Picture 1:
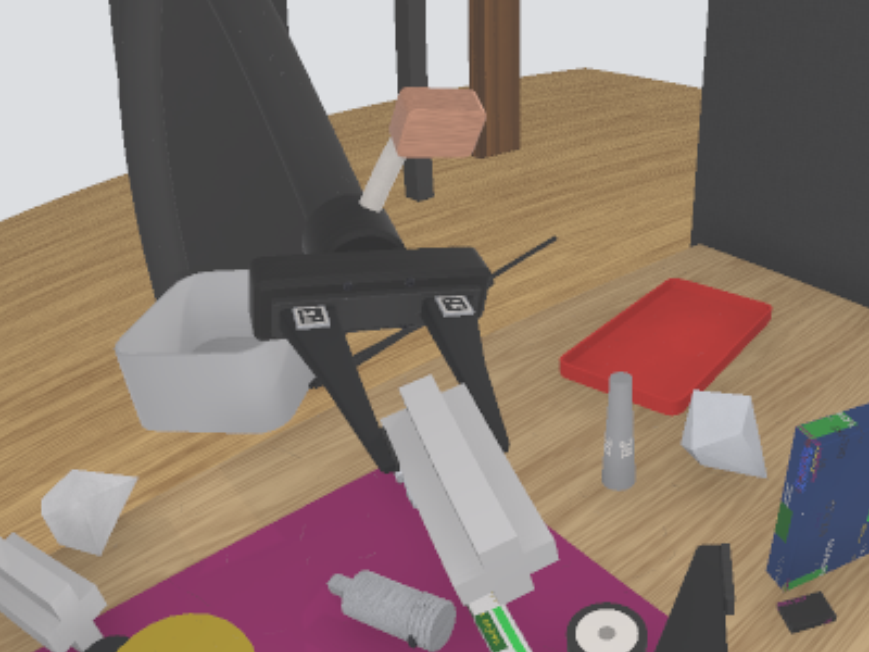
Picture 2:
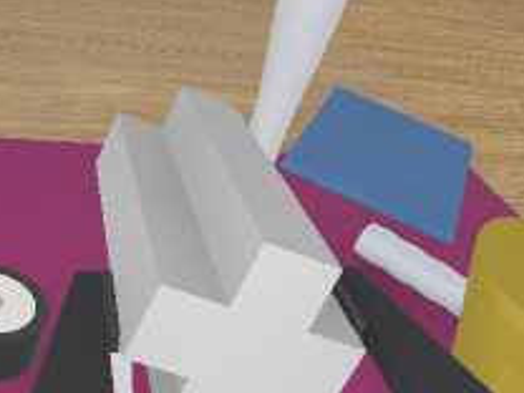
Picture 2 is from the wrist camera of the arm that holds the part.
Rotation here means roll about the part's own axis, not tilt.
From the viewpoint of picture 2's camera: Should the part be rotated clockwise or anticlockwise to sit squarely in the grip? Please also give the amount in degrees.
21.3 deg anticlockwise
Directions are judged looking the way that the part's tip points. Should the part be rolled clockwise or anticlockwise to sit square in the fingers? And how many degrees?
21.3 deg anticlockwise
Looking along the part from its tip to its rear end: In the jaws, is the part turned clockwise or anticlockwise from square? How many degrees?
21.3 deg anticlockwise
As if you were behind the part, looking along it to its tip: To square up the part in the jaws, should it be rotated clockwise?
no
